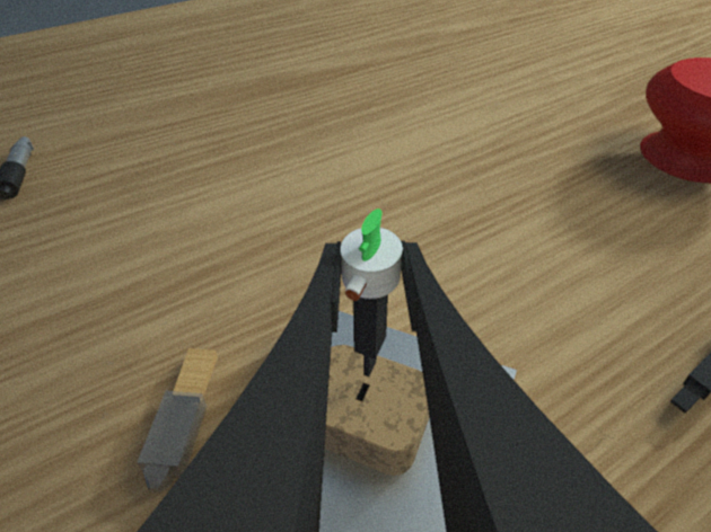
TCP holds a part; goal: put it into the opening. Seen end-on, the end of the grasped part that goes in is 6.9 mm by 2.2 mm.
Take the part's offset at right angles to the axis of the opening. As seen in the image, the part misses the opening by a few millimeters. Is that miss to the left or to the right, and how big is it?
To the right, 2.5 mm

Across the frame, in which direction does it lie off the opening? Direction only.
right

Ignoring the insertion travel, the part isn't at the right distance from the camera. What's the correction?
Bring it closer to the camera.

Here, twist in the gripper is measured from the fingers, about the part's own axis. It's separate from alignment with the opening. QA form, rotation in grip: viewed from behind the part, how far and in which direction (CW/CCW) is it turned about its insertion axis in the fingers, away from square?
23.4° CW

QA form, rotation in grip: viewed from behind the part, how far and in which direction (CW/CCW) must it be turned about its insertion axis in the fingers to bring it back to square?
23.4° CCW

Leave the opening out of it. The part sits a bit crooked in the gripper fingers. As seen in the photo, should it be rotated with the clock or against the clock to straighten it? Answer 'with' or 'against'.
against
